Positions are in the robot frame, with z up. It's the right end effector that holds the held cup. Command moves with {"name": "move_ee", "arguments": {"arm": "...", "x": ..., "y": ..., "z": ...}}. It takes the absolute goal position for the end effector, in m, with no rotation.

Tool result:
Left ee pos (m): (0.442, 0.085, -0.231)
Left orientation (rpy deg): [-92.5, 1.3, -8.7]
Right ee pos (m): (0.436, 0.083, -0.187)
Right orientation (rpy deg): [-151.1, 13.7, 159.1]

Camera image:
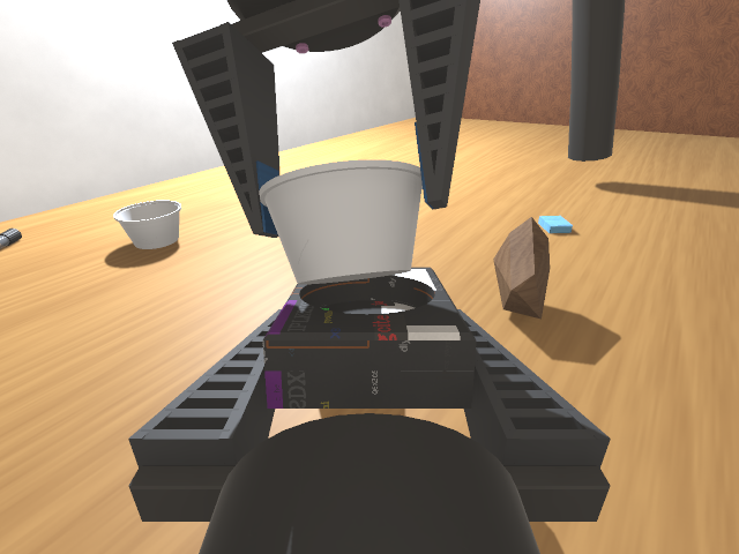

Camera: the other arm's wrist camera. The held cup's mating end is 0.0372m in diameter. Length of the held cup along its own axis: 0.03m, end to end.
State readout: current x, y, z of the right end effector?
(0.436, 0.083, -0.187)
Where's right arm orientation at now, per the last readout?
[-151.1, 13.7, 159.1]
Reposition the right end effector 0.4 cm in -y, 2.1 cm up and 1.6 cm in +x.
{"name": "move_ee", "arguments": {"arm": "right", "x": 0.452, "y": 0.079, "z": -0.166}}
